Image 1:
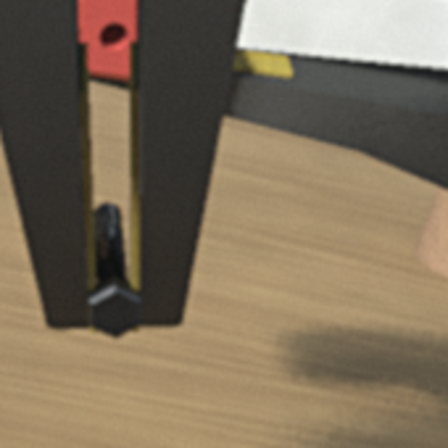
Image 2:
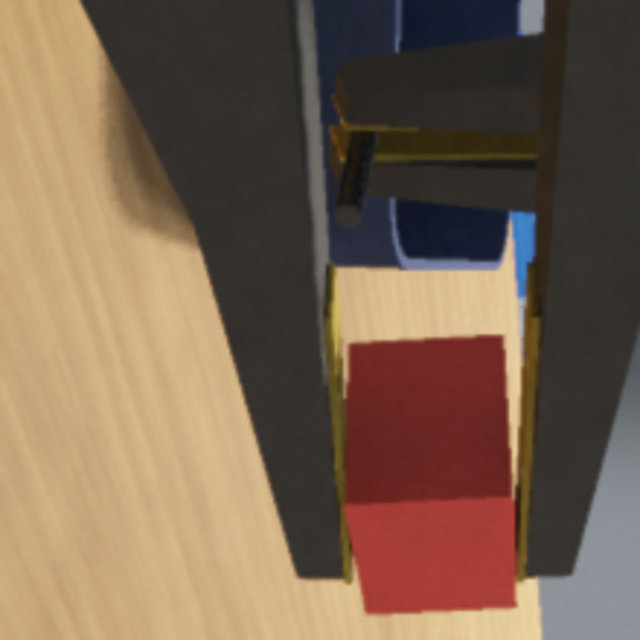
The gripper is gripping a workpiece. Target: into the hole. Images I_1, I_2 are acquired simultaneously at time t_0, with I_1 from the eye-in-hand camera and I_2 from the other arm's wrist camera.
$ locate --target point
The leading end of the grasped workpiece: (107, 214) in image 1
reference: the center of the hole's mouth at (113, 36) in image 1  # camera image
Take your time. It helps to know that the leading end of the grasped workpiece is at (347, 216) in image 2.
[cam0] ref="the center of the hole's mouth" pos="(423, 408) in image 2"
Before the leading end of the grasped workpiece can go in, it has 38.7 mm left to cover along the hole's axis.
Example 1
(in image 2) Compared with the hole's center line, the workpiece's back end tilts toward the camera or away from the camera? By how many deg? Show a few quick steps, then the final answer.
Tip at (347, 216)
20 mm back along its center line: (364, 133)
If it were straight, that would be at (350, 120)
The difference has a component of 12.2 px away from the camera
At about 5.61 px/mm, that's 12.2 / 5.61 = 2.2 mm
Its back end leans asin(2.2 / 20) = 6° that way, so its tip points toward the camera
Answer: away, 6°
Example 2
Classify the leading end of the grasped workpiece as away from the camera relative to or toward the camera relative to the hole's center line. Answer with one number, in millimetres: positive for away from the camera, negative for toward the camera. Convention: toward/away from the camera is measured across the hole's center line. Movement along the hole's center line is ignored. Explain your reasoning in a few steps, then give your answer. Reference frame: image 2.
Image 2: tip at (347, 216), hole at (423, 408)
Image 1: tip at (107, 214), hole at (113, 36)
Let g be the gap along the axis, d the offset away from image 2's camera, and s the offset to the right in image 2
s ≈ -9.7 mm
In image 2 it looks 26.3 mm out along the axis: 0.76 g - 0.65 d - 0.02 s = 26.3
In image 1 it looks -8.7 mm across the axis (right is positive): -0.92 d + 0.4 s = -8.7
Solving: g = 38.8 mm, d = 5.2 mm
Answer: 5.2
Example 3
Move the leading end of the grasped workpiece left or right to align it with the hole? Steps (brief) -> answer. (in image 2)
Tip at (347, 216), hole at (423, 408)
Gap along the axis ≈ 38.7 mm
Pushed straight in, it lands at (342, 436)
Its miss has a component of 80.6 px left
Scale that way ≈ 8.28 px/mm
Offset = 80.6 / 8.28 = 9.7 mm
Answer: right
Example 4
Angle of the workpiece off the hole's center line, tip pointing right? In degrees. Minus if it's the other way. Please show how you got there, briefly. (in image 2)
Tip at (347, 216)
20 mm back along its center line: (364, 133)
If it were straight, that would be at (350, 120)
The difference has a component of 14.6 px right
At about 6.9 px/mm, that's 14.6 / 6.9 = 2.1 mm
Its back end leans asin(2.1 / 20) = 6° that way, so its tip points left
Answer: -6
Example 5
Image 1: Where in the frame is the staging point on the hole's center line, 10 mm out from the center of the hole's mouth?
(122, 63)
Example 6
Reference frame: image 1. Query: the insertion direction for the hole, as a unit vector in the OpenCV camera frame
[-0.16, -0.58, 0.80]
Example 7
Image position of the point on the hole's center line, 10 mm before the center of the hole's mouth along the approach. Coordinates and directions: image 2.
(422, 346)
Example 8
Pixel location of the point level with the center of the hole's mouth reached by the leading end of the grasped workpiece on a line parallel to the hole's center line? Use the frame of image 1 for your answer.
(75, 92)
